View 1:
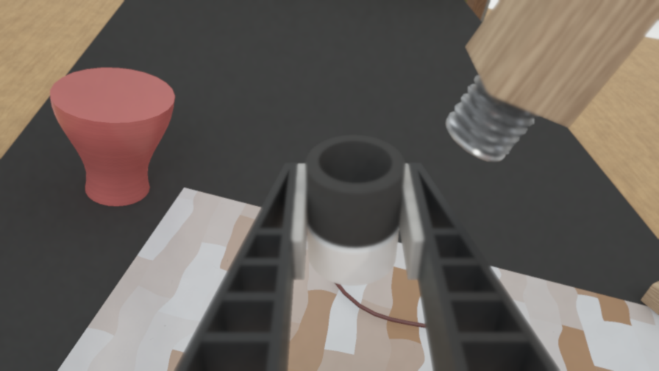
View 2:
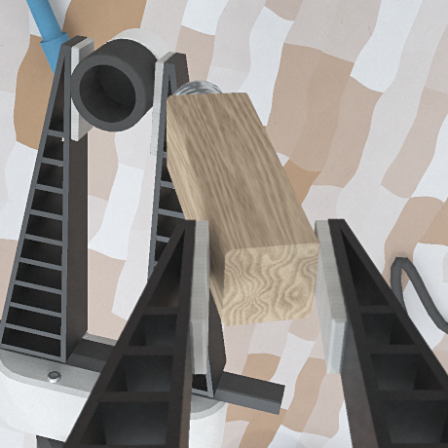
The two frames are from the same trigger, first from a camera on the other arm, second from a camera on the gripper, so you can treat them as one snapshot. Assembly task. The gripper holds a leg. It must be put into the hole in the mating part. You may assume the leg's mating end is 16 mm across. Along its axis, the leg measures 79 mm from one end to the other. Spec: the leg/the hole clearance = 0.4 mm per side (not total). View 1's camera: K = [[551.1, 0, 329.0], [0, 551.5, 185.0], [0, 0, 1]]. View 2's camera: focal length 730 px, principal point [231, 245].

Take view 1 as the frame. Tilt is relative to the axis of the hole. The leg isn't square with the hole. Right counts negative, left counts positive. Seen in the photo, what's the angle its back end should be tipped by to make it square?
25°
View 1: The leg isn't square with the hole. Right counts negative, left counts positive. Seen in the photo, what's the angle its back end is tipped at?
-25°
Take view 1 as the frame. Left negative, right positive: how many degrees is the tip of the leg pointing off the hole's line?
-25°
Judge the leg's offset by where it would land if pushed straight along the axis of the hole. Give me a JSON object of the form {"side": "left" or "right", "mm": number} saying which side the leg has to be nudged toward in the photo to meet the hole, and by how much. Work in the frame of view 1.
{"side": "left", "mm": 25.9}
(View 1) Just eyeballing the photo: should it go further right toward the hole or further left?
It should go further left.
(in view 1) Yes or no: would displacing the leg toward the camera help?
Yes
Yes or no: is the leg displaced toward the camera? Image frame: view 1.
No
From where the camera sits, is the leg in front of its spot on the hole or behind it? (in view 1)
behind
